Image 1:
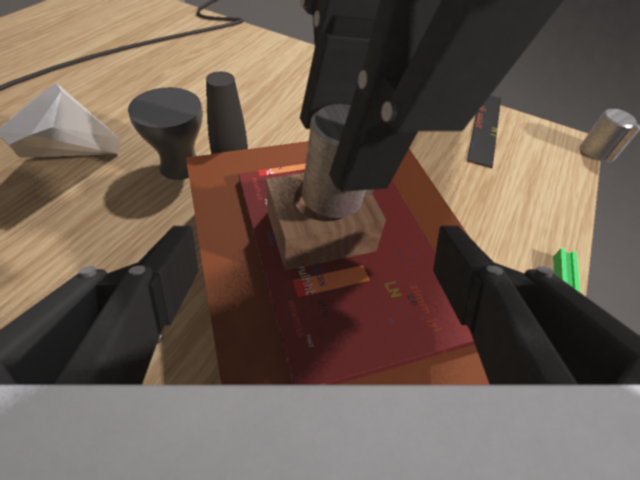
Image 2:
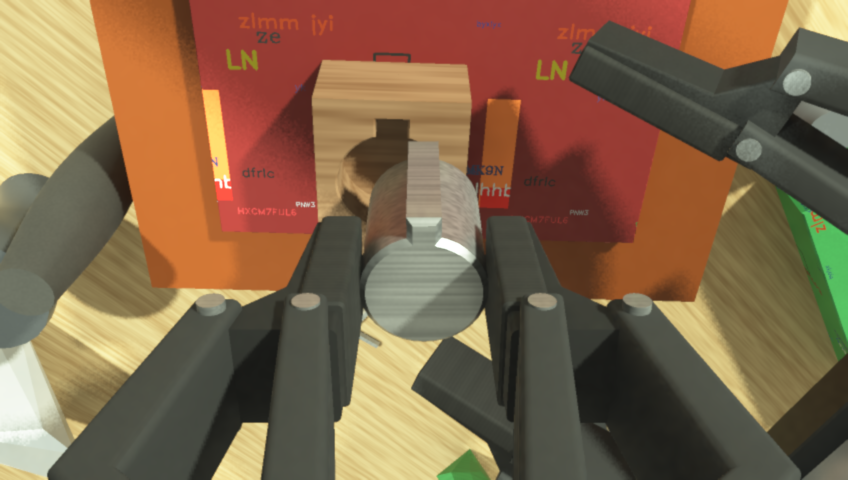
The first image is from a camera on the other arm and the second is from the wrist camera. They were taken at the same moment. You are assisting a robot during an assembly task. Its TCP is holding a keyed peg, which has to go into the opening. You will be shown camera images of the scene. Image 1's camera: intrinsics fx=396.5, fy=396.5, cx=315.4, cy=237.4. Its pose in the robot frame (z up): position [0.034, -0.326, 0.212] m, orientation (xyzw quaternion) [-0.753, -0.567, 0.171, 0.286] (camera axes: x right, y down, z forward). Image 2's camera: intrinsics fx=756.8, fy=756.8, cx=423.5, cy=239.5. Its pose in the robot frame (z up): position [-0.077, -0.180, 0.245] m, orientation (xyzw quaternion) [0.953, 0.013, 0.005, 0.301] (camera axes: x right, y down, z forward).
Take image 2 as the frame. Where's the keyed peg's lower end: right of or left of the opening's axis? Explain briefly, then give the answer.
Leading end at (423, 204), opening at (390, 184)
Gap along the axis ≈ 8.8 mm
Pushed straight in, it lands at (423, 185)
Its miss has a component of 32.6 px right
Scale that way ≈ 4.06 px/mm
Offset = 32.6 / 4.06 = 8.0 mm
Final answer: right
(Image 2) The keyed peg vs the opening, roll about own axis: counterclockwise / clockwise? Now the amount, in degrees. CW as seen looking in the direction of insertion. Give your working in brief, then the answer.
Across its leading end, its midline runs from (375, 204) to (471, 204)
Matched to the opening, that would run from (375, 203) to (471, 206)
So it's rolled about 2° counterclockwise
Final answer: 2° counterclockwise
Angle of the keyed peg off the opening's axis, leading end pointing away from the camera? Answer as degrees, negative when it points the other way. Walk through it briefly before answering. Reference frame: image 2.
Leading end at (423, 204)
30 mm back along its center line: (423, 276)
If it were straight, that would be at (423, 283)
The difference has a component of 6.7 px toward the camera
At about 3.87 px/mm, that's 6.7 / 3.87 = 1.7 mm
Its back end leans asin(1.7 / 30) = 3° that way, so its leading end points away from the camera
Final answer: 3
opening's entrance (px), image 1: (324, 198)
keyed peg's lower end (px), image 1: (331, 197)
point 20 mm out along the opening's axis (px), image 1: (328, 164)
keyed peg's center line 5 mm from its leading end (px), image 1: (333, 188)
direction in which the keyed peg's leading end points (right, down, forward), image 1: [-0.12, 0.64, 0.76]
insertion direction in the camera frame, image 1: [-0.07, 0.63, 0.78]
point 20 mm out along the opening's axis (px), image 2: (387, 230)
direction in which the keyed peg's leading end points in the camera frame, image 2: [0.00, -0.53, 0.85]
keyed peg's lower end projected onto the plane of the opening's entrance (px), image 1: (329, 211)
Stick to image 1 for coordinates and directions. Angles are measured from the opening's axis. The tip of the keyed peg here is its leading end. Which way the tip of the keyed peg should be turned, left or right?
It should be turned to the right.
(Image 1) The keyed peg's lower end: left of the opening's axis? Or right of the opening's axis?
right
